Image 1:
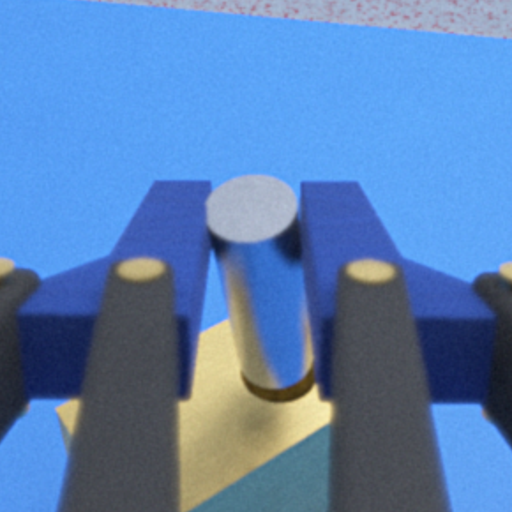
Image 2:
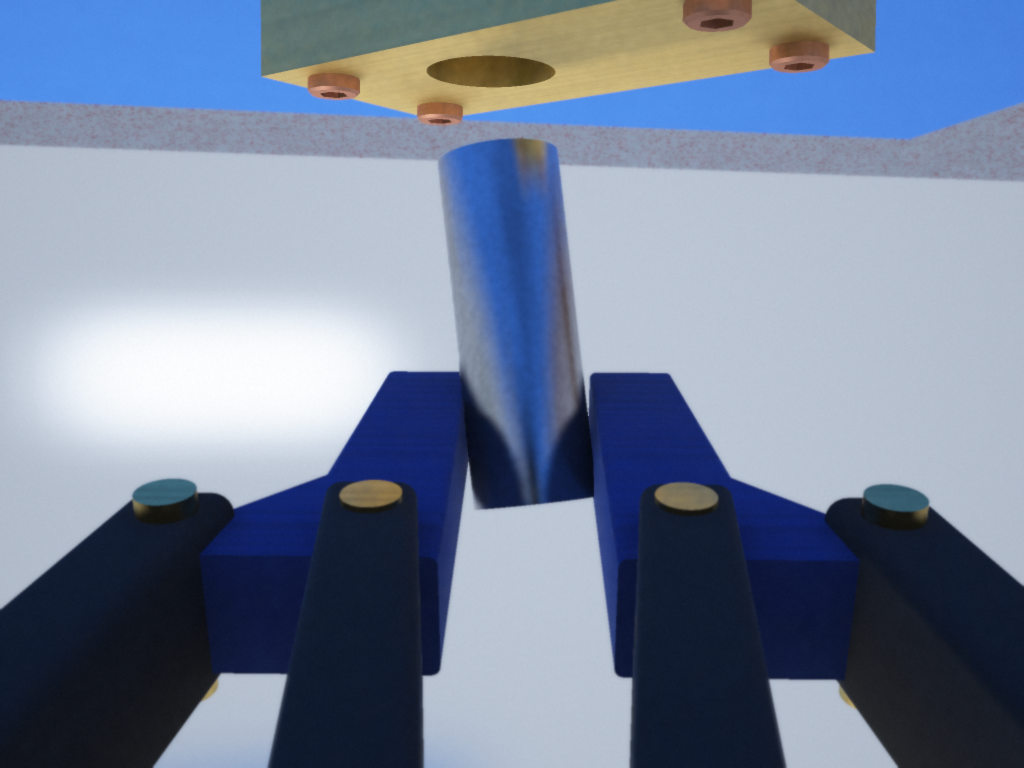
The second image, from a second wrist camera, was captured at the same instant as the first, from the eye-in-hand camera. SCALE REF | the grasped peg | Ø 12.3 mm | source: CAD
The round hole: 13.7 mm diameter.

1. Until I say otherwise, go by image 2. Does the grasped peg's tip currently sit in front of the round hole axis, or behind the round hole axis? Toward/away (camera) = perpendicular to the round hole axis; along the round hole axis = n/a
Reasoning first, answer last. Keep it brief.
Image 2: tip at (497, 158), round hole at (491, 72)
Image 1: tip at (275, 355), round hole at (279, 371)
Let g be the gap along the axis, d the offset away from image 2's camera, and s the offset to the right in image 2
s ≈ 0.8 mm
In image 2 it looks 8.4 mm out along the axis: 0.97 g + 0.23 d = 8.4
In image 1 it looks 2.6 mm out along the axis: 0.64 g + 0.77 d - 0.01 s = 2.6
Solving: g = 9.8 mm, d = -4.7 mm
=> In front
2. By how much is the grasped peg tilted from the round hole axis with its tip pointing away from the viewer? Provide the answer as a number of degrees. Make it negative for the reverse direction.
8
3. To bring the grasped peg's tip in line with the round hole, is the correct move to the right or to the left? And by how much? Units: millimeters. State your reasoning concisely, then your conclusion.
Tip at (497, 158), round hole at (491, 72)
Gap along the axis ≈ 9.8 mm
Pushed straight in, it lands at (498, 61)
Its miss has a component of 7.3 px to the right
Scale that way ≈ 9.63 px/mm
Offset = 7.3 / 9.63 = 0.8 mm
=> 0.8 mm left
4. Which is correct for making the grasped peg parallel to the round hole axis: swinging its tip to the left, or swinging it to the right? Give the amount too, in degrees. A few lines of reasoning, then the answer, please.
Tip at (497, 158)
30 mm back along its center line: (529, 451)
If it were straight, that would be at (496, 451)
The difference has a component of 32.8 px to the right
At about 9.85 px/mm, that's 32.8 / 9.85 = 3.3 mm
Its back end leans asin(3.3 / 30) = 6° that way, so its tip points to the left
=> 6° right
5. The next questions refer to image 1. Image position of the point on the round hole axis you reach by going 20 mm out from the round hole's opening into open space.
(281, 290)
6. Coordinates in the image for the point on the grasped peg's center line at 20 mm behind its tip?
(262, 278)
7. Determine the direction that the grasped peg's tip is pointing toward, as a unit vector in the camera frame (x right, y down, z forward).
[0.12, 0.71, 0.70]
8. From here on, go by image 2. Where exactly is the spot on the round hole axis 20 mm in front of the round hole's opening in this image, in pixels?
(490, 261)
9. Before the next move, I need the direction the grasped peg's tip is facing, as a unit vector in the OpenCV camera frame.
[-0.11, -0.99, 0.08]
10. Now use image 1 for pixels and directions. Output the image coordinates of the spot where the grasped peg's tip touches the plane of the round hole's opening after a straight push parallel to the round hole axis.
(274, 393)
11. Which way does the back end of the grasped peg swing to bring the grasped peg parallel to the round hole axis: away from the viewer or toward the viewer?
Away
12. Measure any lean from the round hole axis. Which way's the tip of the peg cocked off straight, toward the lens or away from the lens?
Away
